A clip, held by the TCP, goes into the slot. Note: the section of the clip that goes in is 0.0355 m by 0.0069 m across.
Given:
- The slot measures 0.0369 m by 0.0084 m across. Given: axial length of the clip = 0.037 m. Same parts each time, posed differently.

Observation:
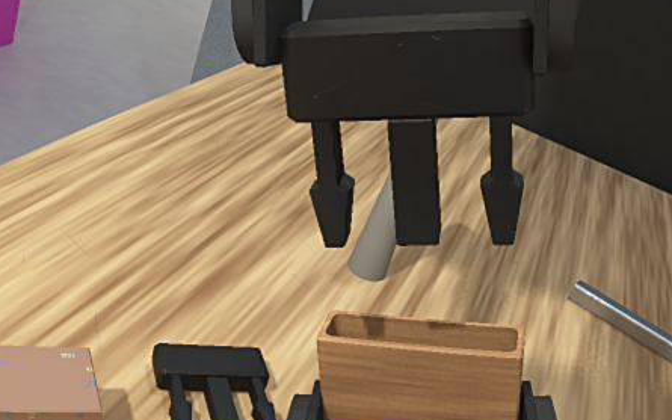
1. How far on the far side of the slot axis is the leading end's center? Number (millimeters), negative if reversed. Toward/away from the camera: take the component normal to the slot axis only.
-7.0
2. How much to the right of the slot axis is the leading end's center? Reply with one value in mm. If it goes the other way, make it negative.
-0.2
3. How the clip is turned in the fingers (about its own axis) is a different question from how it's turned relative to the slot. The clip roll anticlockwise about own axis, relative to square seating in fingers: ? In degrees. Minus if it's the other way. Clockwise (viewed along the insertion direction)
5
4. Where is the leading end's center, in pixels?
(419, 237)
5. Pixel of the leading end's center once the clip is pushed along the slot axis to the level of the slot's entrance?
(420, 353)
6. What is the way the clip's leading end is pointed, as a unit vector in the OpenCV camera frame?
[0.06, 0.94, 0.33]
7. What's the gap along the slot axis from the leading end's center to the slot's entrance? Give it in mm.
24.0 mm

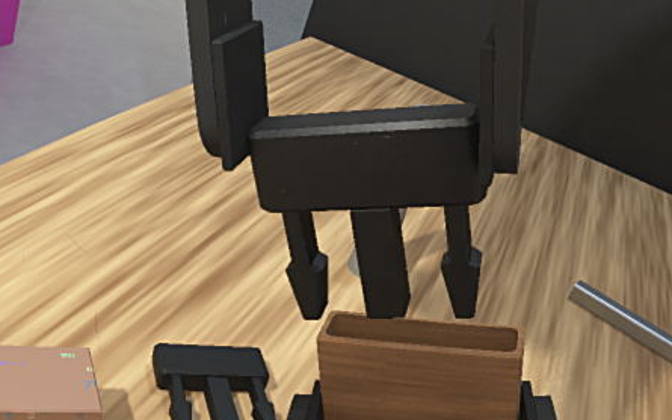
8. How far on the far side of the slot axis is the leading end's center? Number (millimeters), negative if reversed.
-3.3
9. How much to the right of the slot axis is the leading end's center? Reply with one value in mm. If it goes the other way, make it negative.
-6.0
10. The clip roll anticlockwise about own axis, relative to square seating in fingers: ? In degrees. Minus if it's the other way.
2
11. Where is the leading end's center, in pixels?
(389, 309)
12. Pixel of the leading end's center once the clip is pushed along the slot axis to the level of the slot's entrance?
(390, 342)
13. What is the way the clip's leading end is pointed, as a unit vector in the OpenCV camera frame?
[0.11, 0.94, 0.34]
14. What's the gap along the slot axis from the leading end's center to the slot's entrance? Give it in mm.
7.4 mm

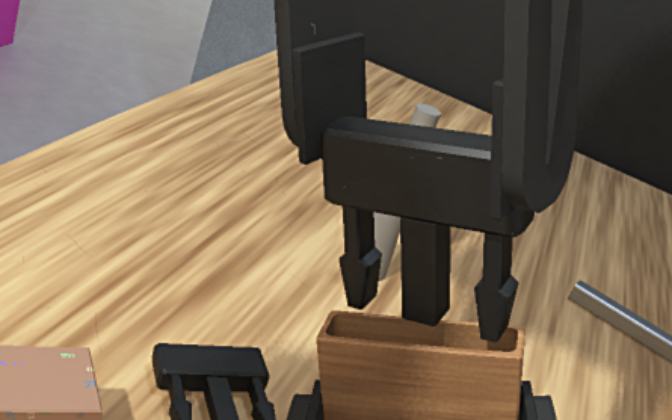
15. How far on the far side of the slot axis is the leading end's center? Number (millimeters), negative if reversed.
3.4
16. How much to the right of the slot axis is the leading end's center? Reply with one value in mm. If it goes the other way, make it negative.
0.9
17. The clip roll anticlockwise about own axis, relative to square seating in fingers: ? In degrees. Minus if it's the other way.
12
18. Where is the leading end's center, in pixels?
(426, 315)
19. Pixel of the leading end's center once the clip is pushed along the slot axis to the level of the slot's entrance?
(426, 323)
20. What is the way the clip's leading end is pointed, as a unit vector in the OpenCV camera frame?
[0.01, 0.94, 0.33]
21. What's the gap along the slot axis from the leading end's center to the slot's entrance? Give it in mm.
1.7 mm

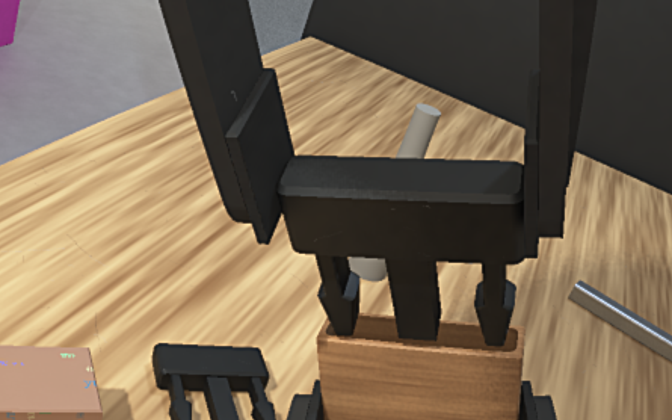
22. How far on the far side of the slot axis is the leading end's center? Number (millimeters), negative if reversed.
-2.9
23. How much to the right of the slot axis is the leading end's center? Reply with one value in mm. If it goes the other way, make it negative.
-0.2
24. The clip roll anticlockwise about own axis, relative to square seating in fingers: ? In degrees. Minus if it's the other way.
0
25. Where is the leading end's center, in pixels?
(420, 327)
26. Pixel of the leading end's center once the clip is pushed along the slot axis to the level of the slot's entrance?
(420, 341)
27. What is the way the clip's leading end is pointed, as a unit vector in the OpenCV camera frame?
[0.10, 0.79, 0.60]
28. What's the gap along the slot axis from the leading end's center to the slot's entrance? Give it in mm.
3.2 mm

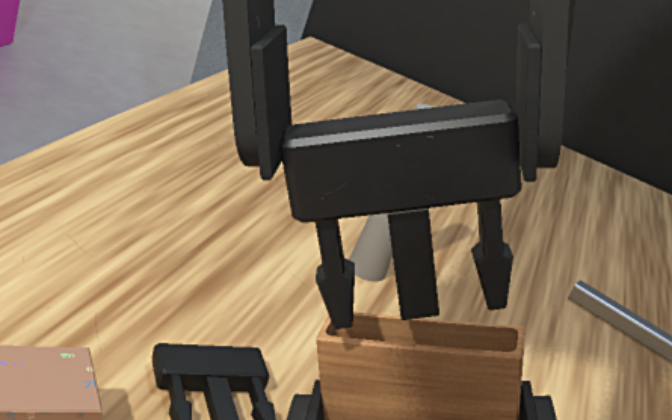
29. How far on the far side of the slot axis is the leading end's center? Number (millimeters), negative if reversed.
-2.5
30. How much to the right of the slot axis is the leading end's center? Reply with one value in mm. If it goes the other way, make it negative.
-0.4
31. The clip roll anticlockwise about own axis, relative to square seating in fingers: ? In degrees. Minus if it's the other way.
6
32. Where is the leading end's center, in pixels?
(419, 309)
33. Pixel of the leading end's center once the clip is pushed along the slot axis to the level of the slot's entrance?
(419, 339)
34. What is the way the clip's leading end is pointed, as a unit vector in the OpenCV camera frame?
[0.10, 0.93, 0.35]
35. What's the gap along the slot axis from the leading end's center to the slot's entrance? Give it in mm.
6.8 mm

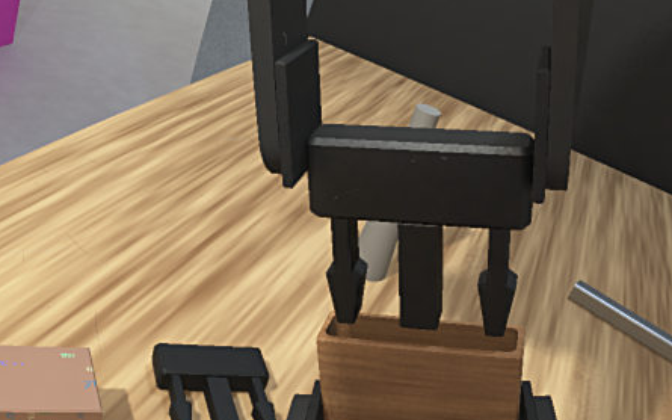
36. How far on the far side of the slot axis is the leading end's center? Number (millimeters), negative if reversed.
0.0
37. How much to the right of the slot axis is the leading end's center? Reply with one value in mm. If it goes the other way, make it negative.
0.0
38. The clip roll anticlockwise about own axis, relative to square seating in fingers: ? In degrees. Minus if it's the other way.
0
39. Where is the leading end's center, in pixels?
(421, 320)
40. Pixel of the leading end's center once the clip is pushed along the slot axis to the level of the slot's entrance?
(421, 332)
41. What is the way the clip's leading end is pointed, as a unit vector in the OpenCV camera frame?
[0.01, 0.94, 0.33]
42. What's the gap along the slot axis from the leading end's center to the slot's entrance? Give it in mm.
2.7 mm

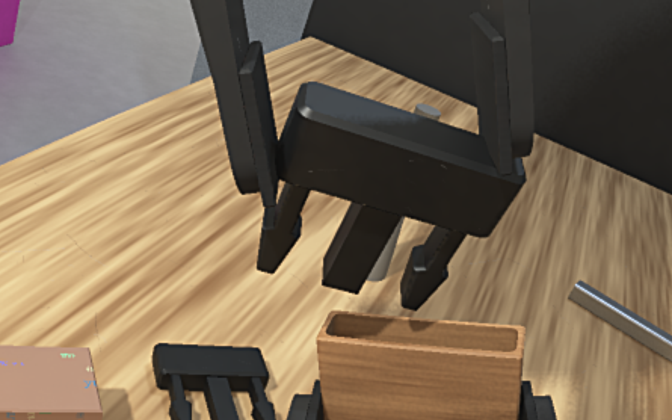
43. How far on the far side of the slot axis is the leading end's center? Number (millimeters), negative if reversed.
2.1
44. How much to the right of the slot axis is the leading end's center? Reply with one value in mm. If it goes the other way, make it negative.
-15.2
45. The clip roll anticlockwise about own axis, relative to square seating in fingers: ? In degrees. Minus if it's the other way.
-6
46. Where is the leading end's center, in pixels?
(339, 278)
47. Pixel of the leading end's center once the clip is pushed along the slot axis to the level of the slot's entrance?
(342, 329)
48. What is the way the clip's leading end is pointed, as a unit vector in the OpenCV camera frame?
[-0.39, 0.74, 0.55]
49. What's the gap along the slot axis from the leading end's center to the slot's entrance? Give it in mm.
11.5 mm
